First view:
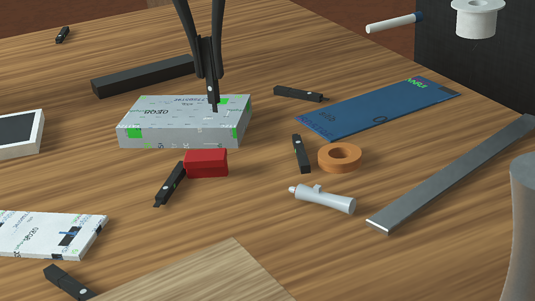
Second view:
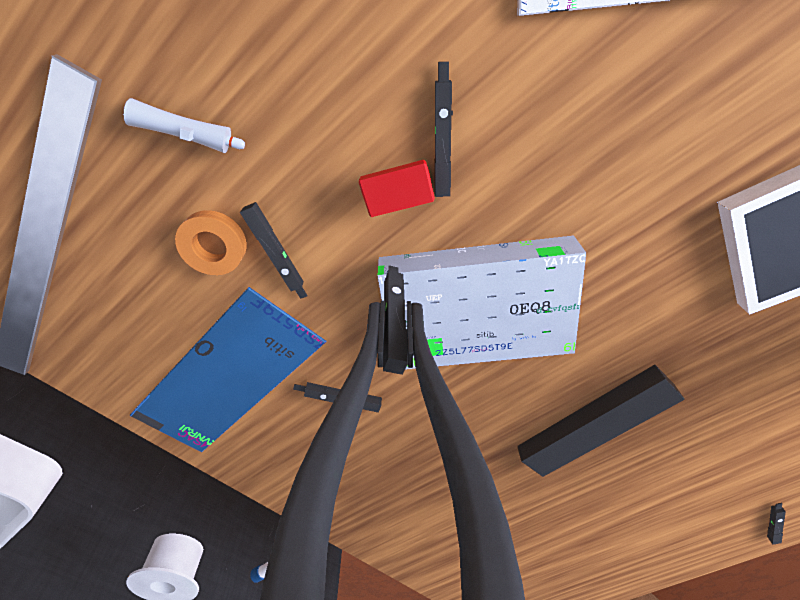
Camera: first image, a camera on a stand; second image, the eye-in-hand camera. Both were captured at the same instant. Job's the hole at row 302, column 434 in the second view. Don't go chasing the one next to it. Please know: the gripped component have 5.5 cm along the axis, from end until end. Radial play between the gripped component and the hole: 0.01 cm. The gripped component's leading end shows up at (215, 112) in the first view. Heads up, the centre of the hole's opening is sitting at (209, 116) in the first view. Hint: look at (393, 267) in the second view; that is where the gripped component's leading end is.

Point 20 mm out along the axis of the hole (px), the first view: (205, 93)
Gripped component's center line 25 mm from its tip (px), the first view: (211, 78)
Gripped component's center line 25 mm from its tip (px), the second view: (394, 306)
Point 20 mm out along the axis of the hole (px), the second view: (437, 326)
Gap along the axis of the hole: 21 mm
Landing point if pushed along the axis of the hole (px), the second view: (393, 244)
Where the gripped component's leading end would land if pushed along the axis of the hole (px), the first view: (218, 137)
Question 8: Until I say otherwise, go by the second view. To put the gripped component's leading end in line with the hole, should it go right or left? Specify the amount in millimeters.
18 mm right
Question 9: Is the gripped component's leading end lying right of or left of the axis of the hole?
Left
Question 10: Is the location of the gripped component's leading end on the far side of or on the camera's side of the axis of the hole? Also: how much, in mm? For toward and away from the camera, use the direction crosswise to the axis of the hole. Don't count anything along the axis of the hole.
33 mm to the camera's side
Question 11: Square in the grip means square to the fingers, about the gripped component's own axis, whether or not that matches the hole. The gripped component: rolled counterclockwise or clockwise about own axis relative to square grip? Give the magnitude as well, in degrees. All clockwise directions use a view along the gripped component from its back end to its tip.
Can't tell exactly from this view: somewhere between 33 deg clockwise and 0 deg. I'd look again from closer, or from another side.
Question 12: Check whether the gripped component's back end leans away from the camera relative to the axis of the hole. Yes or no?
Yes
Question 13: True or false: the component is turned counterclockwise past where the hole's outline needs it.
False
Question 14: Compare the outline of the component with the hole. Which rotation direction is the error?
Clockwise
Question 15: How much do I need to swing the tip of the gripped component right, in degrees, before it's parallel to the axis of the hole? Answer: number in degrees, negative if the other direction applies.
+1
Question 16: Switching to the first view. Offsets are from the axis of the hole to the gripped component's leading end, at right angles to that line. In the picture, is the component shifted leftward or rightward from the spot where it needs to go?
It's shifted rightward.
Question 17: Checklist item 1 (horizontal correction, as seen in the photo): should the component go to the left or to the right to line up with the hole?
Left
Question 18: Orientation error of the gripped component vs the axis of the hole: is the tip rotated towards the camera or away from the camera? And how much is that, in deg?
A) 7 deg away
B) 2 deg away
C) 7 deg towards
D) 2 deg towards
C
